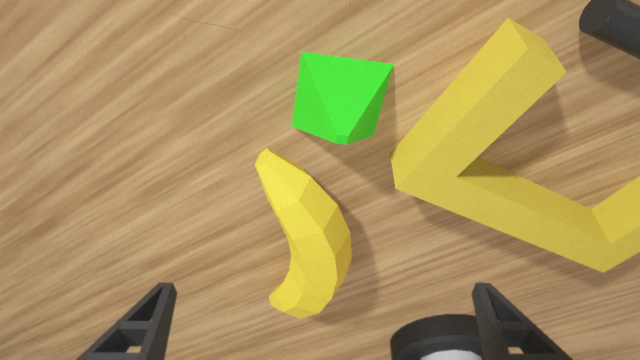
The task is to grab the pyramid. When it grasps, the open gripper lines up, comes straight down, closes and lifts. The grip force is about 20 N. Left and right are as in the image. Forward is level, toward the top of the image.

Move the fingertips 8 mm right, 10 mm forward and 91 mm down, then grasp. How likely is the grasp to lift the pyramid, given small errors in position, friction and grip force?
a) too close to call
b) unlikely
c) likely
b
